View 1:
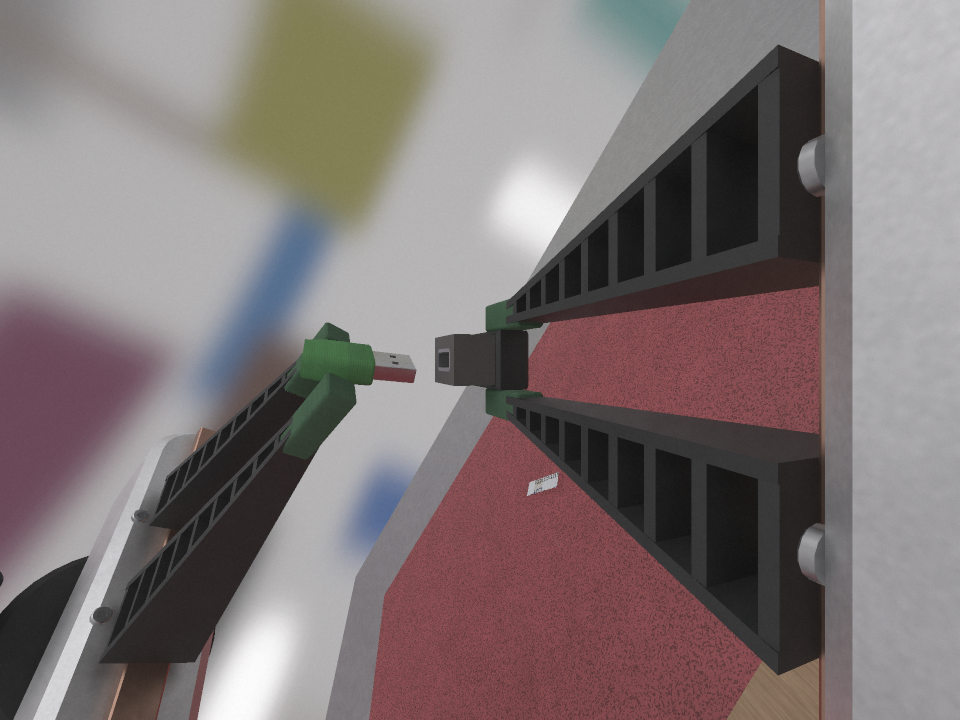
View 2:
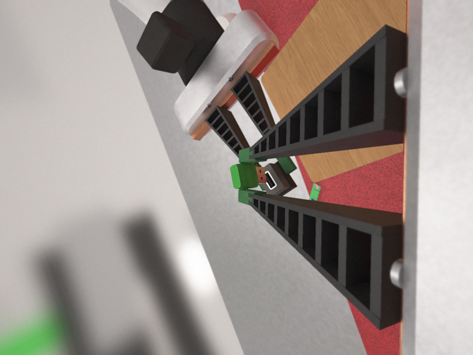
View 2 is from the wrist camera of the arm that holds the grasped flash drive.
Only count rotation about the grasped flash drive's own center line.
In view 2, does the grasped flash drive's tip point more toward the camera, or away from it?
Away

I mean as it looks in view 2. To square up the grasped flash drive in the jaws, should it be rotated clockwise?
Yes

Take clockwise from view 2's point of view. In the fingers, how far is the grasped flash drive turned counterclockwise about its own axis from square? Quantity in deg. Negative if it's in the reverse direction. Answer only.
13.5
